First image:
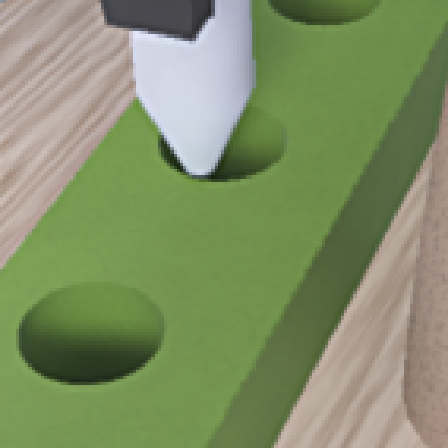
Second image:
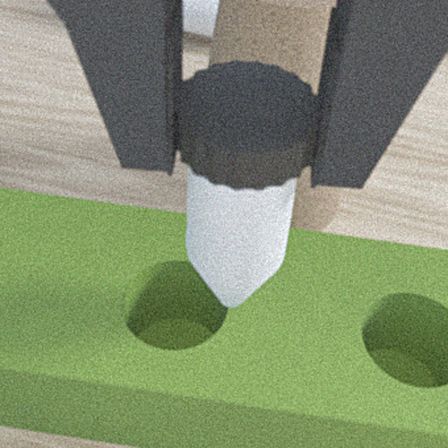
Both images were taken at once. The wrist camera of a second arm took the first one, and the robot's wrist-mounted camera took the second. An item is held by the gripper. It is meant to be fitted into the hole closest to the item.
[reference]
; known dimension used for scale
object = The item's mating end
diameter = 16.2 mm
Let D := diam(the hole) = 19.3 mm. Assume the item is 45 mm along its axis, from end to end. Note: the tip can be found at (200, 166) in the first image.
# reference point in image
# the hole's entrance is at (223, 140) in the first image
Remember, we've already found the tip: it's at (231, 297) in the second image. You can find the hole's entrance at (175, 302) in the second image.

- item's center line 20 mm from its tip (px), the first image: (192, 50)
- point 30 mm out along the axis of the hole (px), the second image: (175, 187)
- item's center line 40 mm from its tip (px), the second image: (246, 129)
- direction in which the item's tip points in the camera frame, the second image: [-0.06, 0.74, 0.67]
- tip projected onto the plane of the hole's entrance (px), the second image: (230, 306)
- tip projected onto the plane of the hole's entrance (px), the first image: (201, 181)
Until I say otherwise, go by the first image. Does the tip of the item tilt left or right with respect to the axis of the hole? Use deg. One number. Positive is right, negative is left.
0
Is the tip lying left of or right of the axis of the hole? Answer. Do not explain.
left
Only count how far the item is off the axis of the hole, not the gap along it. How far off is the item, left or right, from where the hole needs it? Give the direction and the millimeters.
3.5 mm left
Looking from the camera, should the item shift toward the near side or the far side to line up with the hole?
Far side
